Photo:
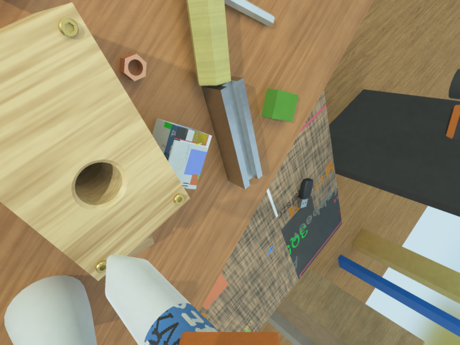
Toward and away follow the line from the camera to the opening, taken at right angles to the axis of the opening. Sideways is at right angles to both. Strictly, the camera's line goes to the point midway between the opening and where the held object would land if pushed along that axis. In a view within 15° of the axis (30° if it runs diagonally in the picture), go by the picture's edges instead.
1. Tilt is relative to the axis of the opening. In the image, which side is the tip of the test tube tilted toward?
Left
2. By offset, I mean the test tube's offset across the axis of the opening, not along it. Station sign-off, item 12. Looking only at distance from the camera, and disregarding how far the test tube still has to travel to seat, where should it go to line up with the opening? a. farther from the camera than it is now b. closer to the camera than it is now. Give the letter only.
b
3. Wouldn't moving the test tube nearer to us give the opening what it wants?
Yes
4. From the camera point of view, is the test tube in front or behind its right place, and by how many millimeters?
Behind, 22 mm
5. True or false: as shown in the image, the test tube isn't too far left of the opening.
False
